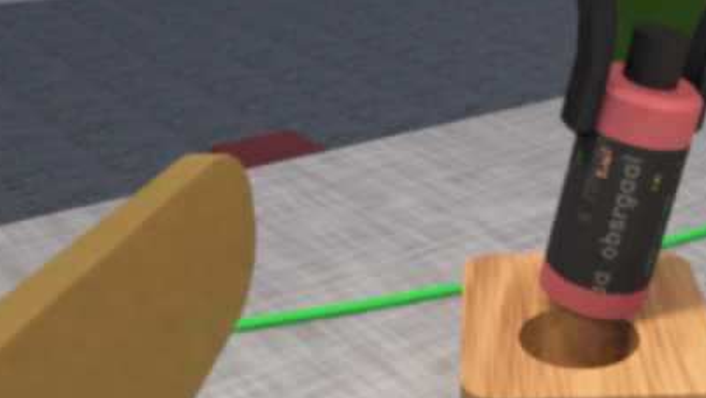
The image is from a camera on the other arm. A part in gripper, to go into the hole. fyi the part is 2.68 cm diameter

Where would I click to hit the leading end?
(589, 296)
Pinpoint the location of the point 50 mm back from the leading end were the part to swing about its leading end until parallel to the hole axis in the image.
(599, 104)
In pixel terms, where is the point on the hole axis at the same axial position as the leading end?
(579, 327)
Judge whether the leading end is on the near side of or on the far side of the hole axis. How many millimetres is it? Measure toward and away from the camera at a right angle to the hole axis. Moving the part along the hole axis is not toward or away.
Far side, 15.6 mm
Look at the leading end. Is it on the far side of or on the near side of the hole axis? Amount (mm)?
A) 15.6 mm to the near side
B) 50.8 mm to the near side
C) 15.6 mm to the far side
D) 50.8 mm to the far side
C
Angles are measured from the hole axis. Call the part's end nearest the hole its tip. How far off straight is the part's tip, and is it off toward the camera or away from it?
1.6°, away from the camera
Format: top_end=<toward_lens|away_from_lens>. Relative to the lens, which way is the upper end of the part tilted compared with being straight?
top_end=toward_lens
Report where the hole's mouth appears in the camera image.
(579, 336)
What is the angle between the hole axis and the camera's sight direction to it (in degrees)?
60.2 degrees
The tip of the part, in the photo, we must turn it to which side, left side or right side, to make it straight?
right
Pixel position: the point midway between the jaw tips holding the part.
(630, 130)
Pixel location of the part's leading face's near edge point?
(588, 319)
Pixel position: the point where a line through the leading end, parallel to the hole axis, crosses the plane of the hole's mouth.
(589, 304)
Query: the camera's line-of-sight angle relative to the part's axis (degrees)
61.4 degrees
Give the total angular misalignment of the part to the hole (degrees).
11.4 degrees
